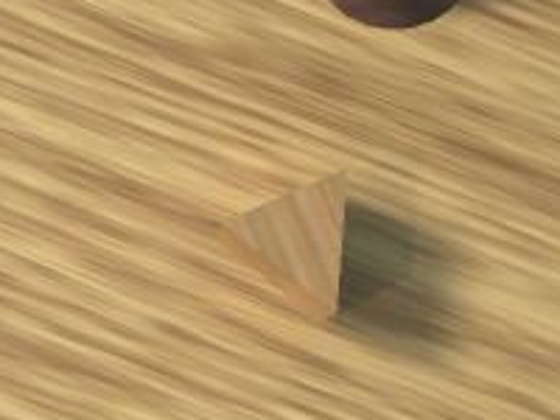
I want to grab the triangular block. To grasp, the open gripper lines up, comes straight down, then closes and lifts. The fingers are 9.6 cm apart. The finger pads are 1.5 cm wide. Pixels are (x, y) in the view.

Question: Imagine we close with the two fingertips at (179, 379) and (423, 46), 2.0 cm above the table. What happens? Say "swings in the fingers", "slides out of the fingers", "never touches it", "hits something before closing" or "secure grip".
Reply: secure grip
